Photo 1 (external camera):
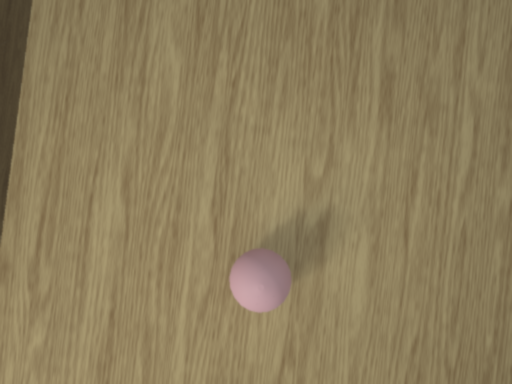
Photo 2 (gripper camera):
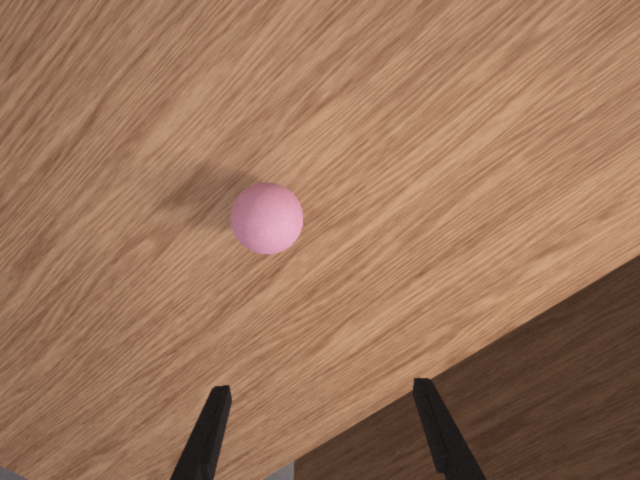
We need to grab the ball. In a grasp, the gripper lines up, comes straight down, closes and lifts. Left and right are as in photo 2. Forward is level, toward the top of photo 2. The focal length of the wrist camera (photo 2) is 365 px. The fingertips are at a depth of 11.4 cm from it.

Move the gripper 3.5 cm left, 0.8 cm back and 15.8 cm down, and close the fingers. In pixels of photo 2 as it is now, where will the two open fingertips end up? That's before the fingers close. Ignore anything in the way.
(226, 223) and (306, 220)

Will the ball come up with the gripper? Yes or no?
Yes

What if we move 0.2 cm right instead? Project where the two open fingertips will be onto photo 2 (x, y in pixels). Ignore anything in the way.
(239, 391) and (420, 385)

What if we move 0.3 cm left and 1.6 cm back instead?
(227, 427) and (398, 420)

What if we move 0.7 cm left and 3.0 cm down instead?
(229, 329) and (375, 323)
